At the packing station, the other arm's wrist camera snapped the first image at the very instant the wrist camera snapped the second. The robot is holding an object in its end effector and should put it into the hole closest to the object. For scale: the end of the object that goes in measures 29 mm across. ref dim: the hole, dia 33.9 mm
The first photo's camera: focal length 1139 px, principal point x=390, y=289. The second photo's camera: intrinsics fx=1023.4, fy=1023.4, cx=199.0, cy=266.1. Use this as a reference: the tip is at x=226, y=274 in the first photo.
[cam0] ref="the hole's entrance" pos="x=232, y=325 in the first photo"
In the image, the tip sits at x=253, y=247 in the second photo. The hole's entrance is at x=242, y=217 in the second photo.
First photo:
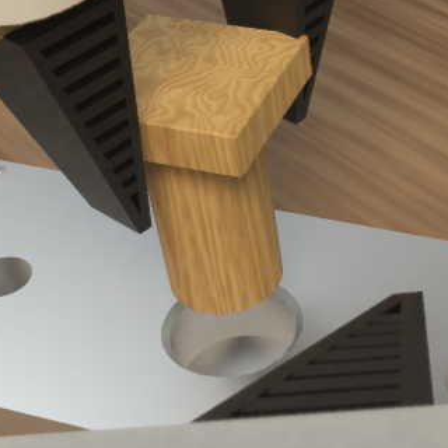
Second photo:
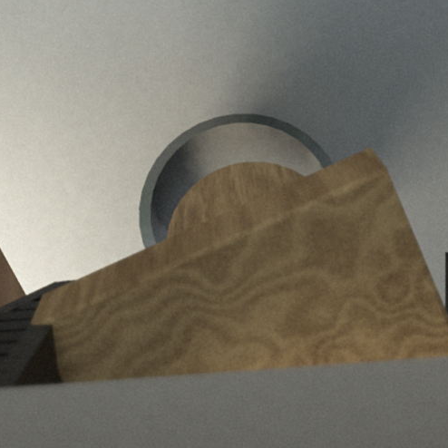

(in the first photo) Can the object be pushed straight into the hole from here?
Yes. It's lined up and straight, so push it straight in.
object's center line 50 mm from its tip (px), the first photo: x=195, y=111
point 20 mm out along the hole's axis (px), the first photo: x=221, y=269
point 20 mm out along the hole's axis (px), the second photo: x=247, y=249
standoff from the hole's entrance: 18 mm
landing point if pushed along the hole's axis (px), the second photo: x=248, y=218
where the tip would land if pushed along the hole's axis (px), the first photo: x=235, y=323
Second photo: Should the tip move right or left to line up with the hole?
left
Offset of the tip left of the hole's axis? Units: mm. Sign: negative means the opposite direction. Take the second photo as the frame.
-1
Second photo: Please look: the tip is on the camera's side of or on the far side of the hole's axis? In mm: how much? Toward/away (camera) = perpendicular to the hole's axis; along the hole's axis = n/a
0 mm
